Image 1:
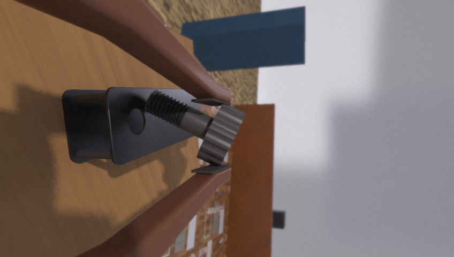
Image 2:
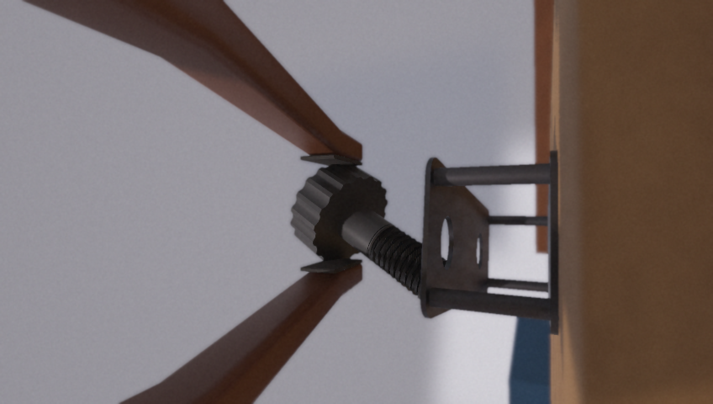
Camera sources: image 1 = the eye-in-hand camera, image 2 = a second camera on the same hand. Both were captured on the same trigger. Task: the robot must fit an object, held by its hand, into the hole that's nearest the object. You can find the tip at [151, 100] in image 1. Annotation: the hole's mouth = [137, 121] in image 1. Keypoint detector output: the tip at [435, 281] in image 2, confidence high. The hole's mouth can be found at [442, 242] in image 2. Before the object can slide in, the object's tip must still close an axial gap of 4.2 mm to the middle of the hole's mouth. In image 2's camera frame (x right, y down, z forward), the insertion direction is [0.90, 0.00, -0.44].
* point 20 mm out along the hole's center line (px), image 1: [166, 121]
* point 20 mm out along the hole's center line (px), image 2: [381, 240]
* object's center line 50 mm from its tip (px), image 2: [339, 211]
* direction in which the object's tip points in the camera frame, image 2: [0.66, 0.44, -0.61]
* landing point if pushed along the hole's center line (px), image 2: [448, 282]
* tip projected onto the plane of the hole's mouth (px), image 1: [145, 100]

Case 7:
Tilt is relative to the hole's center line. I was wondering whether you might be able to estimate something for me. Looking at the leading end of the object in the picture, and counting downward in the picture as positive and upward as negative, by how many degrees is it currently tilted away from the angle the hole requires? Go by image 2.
+28.6°

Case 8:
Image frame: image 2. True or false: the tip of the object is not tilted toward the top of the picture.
True

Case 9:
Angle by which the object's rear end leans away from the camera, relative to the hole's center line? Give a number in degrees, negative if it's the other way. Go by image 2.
12.9

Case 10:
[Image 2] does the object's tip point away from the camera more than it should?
no

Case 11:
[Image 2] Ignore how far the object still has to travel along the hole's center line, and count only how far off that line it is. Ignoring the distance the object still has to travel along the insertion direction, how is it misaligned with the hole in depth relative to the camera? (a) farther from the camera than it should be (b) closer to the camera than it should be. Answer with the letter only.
a

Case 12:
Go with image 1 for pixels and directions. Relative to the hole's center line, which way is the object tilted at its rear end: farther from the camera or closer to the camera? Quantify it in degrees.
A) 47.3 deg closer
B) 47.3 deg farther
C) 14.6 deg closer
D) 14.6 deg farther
D

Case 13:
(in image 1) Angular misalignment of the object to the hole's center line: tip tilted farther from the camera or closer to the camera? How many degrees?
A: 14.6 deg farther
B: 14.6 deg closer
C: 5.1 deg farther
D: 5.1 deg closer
B
